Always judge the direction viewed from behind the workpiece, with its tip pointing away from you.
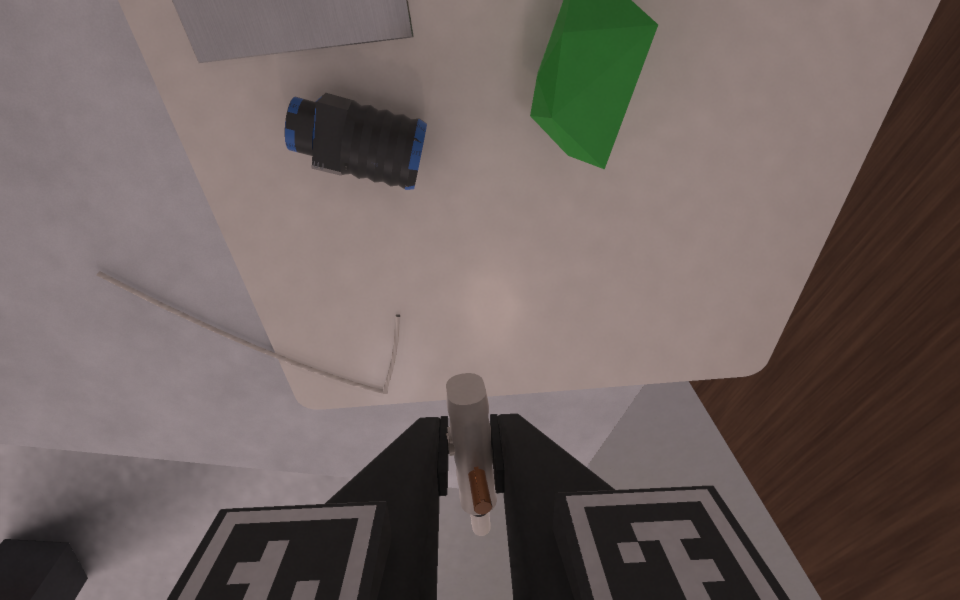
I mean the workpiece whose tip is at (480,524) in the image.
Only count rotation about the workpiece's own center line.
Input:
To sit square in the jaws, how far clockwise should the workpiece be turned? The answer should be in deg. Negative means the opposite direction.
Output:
6.3
